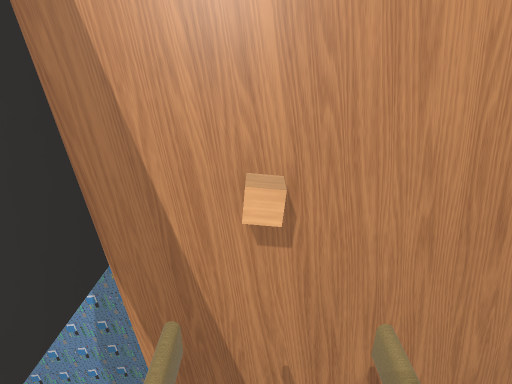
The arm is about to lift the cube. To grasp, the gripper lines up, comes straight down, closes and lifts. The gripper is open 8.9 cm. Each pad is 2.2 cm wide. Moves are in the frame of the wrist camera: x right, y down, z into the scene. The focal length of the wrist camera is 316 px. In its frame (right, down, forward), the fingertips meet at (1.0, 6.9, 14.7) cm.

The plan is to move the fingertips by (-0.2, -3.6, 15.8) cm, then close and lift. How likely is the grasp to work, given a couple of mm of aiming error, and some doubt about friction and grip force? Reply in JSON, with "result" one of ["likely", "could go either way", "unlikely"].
{"result": "could go either way"}

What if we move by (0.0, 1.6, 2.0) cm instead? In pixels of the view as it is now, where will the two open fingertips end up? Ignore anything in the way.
(190, 351) and (359, 353)

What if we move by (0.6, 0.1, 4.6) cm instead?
(208, 305) and (354, 306)

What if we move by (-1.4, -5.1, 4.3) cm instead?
(175, 221) and (323, 222)

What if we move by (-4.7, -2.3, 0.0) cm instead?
(80, 289) and (271, 291)

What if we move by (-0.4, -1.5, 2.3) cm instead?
(185, 290) and (350, 292)

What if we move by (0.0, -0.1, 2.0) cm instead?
(190, 320) and (359, 322)

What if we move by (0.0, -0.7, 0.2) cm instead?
(183, 322) and (371, 324)

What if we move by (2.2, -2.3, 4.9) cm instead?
(235, 265) and (378, 267)
